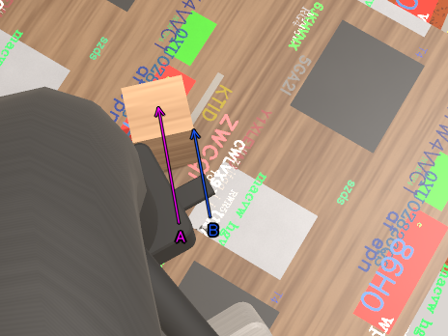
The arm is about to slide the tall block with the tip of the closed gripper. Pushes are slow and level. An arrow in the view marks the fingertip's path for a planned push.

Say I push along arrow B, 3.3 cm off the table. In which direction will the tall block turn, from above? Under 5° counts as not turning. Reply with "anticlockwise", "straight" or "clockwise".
anticlockwise
